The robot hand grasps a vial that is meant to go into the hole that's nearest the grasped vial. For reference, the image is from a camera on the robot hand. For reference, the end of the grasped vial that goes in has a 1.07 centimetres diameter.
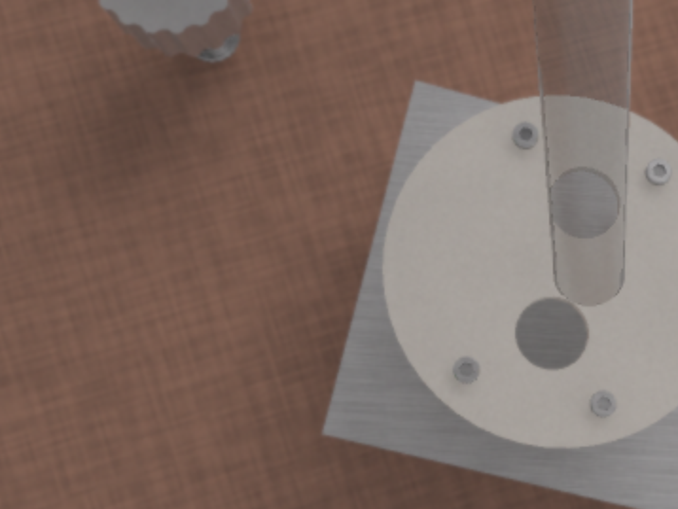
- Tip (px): [589, 279]
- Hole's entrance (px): [552, 333]
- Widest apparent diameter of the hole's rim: 74 px
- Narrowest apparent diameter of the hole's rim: 72 px
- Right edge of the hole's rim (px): [588, 333]
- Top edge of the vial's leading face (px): [589, 254]
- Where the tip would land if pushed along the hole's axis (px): [562, 319]
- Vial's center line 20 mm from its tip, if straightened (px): [607, 252]
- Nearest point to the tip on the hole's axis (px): [575, 297]
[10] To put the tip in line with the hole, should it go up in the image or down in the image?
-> Down
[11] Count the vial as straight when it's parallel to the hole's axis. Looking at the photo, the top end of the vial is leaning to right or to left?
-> left
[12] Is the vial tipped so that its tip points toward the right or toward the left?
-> Its tip points toward the right.
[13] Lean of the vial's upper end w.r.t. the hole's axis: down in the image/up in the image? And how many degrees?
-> 27° up
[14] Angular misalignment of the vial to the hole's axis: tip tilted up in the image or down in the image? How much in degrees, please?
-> 27° down
